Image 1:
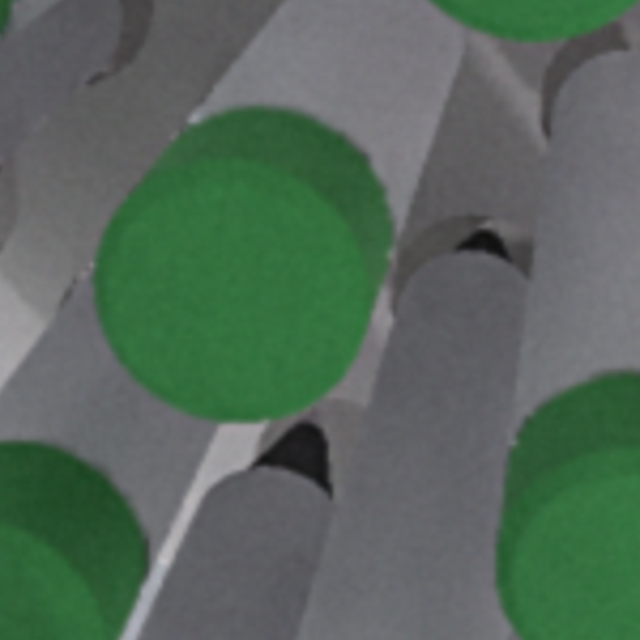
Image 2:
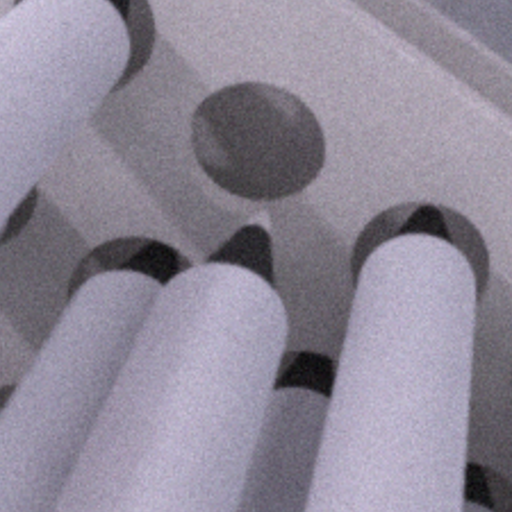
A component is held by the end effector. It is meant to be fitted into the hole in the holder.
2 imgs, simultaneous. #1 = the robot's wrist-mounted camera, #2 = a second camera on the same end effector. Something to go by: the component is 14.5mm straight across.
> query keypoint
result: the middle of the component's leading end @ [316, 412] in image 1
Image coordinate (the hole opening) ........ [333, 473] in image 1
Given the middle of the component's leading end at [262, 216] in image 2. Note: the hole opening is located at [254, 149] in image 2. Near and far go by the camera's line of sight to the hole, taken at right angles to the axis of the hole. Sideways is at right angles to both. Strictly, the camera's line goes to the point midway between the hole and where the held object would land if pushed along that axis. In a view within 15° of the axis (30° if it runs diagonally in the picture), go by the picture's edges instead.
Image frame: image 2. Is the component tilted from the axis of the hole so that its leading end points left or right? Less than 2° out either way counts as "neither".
neither

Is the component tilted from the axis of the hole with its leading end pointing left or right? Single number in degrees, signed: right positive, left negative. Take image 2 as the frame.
-0.3

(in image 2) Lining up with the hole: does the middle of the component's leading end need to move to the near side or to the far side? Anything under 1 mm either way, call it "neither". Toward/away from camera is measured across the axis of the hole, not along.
Near side

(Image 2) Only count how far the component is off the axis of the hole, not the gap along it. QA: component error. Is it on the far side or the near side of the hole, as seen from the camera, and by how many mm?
Far side, 7 mm

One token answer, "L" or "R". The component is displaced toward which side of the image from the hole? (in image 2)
R

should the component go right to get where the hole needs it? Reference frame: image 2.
no
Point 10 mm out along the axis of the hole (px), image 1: [320, 512]
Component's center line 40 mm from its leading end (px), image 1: [253, 583]
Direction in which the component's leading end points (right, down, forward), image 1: [0.00, -0.24, 0.97]
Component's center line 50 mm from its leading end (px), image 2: [185, 413]
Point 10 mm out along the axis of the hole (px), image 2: [241, 177]
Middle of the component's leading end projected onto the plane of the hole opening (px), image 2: [265, 209]
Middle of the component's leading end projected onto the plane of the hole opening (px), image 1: [319, 404]

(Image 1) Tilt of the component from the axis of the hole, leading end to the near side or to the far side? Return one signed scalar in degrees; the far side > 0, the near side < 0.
+0.6
